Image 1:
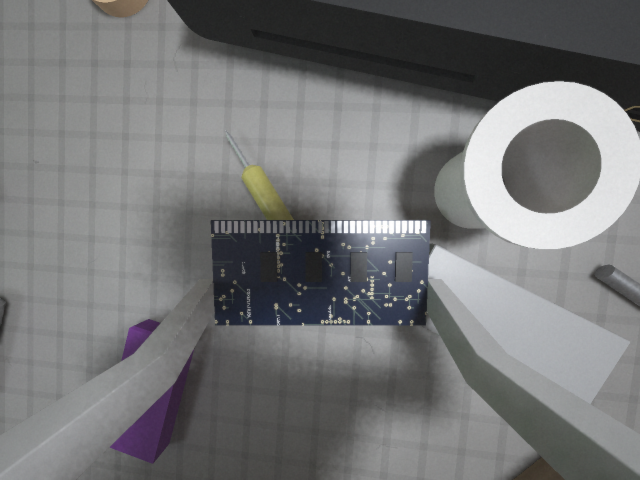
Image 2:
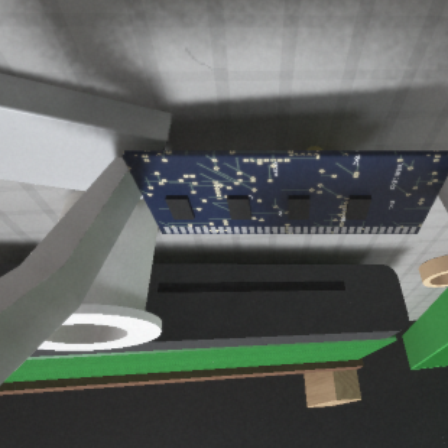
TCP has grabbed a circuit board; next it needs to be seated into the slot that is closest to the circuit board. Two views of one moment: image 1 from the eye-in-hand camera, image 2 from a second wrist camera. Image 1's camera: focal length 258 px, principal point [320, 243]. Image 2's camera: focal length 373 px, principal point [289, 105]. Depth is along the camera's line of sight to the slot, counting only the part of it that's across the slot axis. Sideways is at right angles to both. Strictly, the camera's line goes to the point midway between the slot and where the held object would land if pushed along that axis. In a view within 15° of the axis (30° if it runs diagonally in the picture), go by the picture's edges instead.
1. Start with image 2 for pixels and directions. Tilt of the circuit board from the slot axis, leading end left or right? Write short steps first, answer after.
Leading end at [289, 231]
30 mm back along its center line: [289, 164]
If it were straight, that would be at [325, 170]
The difference has a component of 33.4 px left
At about 4.78 px/mm, that's 33.4 / 4.78 = 7.0 mm
Its back end leans asin(7.0 / 30) = 13° that way, so its leading end points right
Answer: right
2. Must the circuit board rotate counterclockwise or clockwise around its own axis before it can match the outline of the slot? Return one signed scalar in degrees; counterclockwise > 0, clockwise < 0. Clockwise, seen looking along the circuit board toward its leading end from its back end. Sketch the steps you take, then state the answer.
Across its leading end, its midline runs from [167, 231] to [411, 231]
Matched to the slot, that would run from [165, 242] to [408, 220]
So it's rolled about 5° clockwise
Answer: 5
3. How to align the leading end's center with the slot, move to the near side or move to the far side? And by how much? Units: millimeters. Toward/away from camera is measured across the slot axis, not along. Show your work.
Image 2: leading end at [289, 231], slot at [257, 286]
Image 1: leading end at [320, 219], slot at [360, 55]
Let g be the gap along the axis, d the offset away from image 2's camera, and s the offset to the right in image 2
s ≈ 0.2 mm
In image 2 it looks 15.6 mm out along the axis: 0.34 g + 0.94 d = 15.6
In image 1 it looks 42.2 mm out along the axis: 0.84 g + 0.48 d - 0.25 s = 42.2
Solving: g = 51.4 mm, d = -2.0 mm
Answer: 2.0 mm to the far side
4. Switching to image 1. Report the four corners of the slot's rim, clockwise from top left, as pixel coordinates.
[250, 28], [478, 76], [472, 82], [254, 36]
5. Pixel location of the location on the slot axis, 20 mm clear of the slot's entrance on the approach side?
[343, 121]
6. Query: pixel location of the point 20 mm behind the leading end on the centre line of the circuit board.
[320, 282]
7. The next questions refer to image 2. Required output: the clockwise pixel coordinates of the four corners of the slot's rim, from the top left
[158, 282], [344, 281], [345, 290], [157, 292]
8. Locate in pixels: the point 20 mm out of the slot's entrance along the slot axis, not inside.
[268, 266]
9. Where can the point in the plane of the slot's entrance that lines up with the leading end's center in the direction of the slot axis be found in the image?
[254, 292]
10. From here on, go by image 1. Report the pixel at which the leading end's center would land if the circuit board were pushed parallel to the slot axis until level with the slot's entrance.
[364, 51]
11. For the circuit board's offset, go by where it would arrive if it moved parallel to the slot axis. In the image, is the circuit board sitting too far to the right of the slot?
Yes
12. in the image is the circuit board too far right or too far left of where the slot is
too far right
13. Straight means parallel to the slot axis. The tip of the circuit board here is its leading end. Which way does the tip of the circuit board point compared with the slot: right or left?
Left
